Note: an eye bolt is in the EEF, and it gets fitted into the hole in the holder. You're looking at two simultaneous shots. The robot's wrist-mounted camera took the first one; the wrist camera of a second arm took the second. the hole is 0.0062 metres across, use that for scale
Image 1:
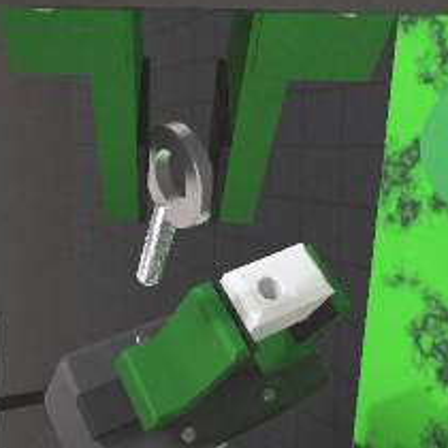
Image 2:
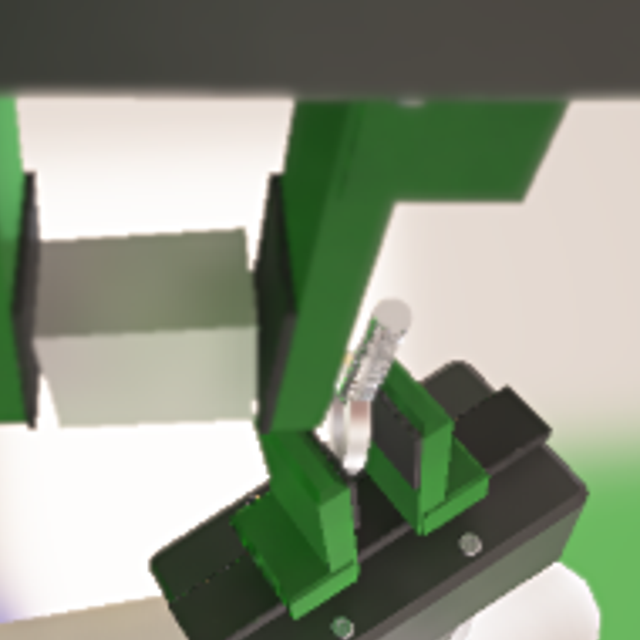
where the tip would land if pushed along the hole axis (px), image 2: [395, 301]

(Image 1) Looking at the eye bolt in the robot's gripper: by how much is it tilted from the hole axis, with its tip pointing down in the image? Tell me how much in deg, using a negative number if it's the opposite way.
11
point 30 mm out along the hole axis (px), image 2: [197, 492]
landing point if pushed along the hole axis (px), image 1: [146, 281]
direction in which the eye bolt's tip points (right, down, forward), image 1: [-0.15, 0.68, 0.72]
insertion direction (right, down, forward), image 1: [-0.16, 0.53, 0.83]
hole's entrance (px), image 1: [270, 287]
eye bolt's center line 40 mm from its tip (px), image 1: [180, 162]
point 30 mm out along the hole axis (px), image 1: [317, 232]
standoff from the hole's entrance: 2.9 mm
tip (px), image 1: [148, 276]
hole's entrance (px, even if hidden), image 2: [189, 389]
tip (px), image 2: [392, 313]

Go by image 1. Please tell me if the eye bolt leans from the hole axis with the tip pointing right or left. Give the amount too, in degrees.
right, 1°
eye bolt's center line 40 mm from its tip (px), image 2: [343, 419]
